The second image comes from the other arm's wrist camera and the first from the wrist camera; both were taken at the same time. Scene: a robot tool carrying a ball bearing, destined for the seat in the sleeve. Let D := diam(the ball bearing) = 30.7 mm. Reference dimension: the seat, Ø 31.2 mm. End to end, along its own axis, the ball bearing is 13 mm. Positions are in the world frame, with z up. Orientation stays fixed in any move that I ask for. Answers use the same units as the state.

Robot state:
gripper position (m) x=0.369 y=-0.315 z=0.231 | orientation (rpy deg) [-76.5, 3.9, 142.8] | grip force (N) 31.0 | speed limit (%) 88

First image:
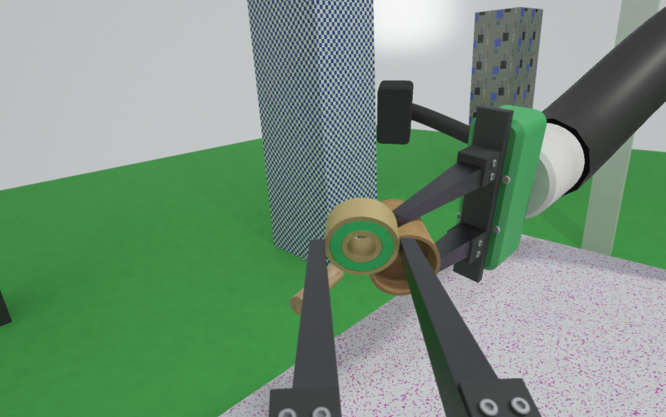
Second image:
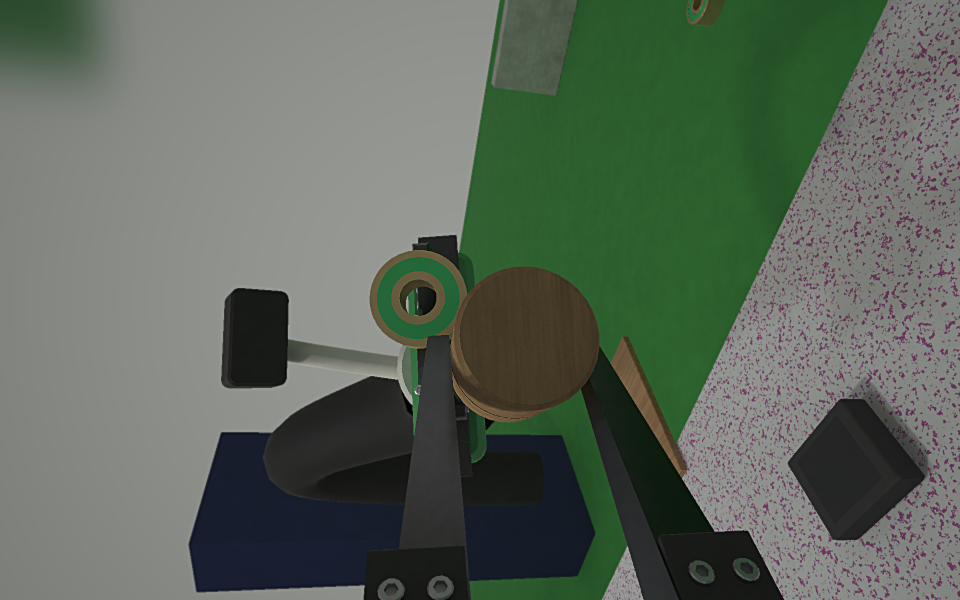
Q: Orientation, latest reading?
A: [-76.5, 3.9, 142.8]
